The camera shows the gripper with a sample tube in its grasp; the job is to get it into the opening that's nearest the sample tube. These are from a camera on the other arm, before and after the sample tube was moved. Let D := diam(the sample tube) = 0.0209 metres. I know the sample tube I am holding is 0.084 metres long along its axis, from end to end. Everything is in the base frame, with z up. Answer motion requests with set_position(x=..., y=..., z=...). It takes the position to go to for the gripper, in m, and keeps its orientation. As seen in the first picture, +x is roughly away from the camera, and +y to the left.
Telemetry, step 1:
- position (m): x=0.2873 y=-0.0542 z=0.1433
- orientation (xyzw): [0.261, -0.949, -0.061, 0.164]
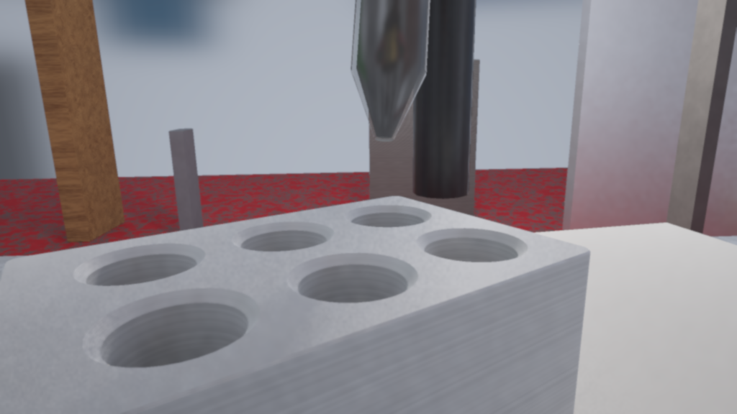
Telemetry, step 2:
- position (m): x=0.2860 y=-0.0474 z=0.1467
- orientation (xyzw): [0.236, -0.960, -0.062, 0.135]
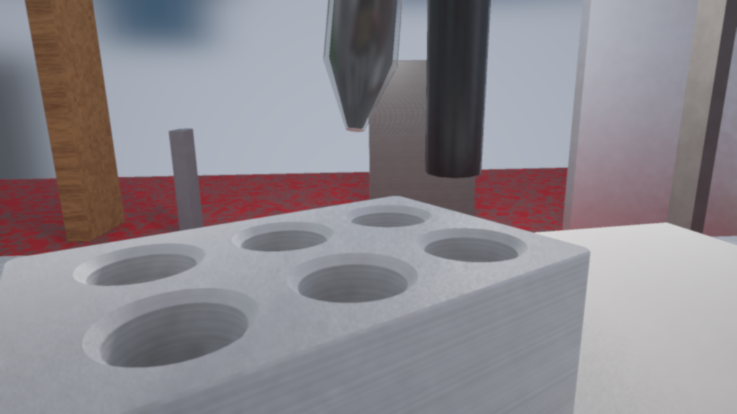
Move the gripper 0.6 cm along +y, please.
set_position(x=0.2860, y=-0.0414, z=0.1467)
